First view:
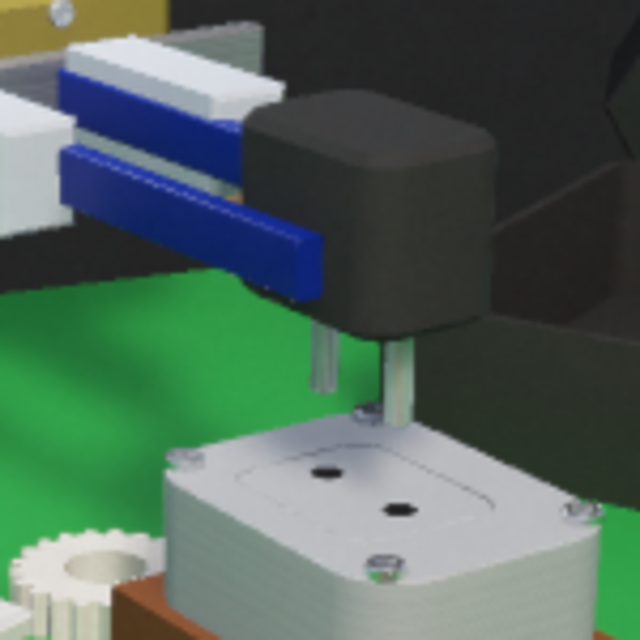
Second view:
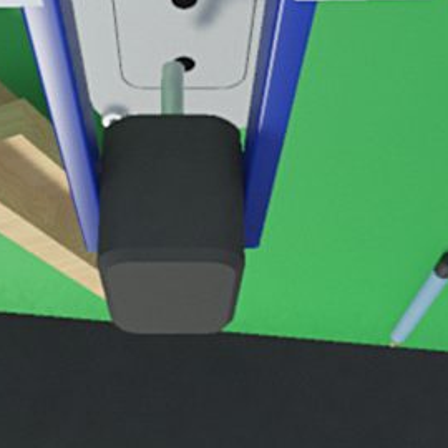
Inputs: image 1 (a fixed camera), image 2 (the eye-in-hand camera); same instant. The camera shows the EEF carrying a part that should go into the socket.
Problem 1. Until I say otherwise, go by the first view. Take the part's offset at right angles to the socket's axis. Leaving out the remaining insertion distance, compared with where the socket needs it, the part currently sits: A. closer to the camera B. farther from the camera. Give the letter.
A
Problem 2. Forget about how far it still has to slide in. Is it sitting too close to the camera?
Yes
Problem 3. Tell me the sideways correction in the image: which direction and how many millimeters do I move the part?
Right, 0.8 mm
